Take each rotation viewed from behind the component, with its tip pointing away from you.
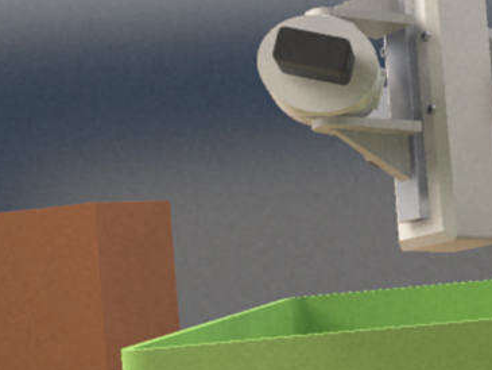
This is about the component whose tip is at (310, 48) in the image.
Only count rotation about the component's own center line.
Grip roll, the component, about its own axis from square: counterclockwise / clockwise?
Counterclockwise
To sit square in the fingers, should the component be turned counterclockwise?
No
